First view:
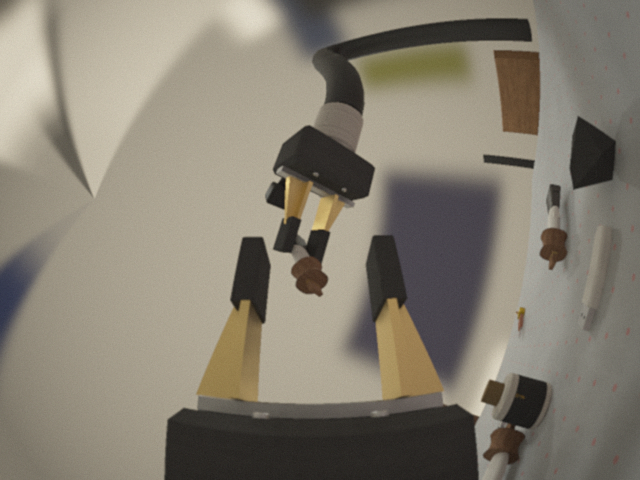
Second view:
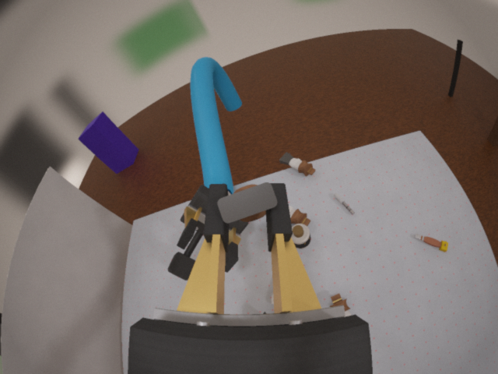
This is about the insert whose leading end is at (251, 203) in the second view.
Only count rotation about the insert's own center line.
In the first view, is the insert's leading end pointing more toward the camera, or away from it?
Toward
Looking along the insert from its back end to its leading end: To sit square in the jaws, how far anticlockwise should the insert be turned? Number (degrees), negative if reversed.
-19
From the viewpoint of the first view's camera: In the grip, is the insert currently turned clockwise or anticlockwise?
Clockwise
